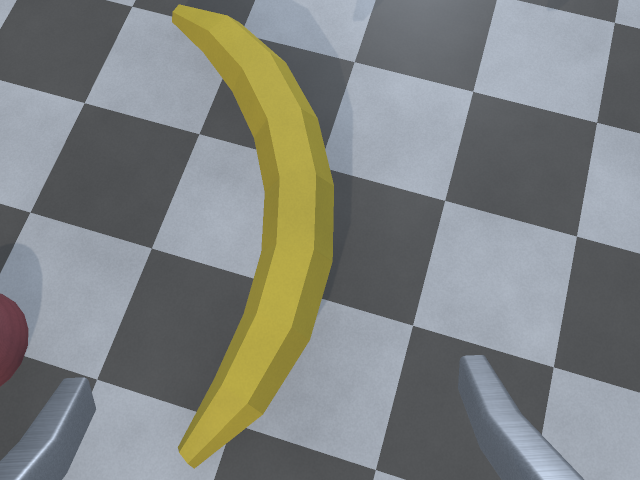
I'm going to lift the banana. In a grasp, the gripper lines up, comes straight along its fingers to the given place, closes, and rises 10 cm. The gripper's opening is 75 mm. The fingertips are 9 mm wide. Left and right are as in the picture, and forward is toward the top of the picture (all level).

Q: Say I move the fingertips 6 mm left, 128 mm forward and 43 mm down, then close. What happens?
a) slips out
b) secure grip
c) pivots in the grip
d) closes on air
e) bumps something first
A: d
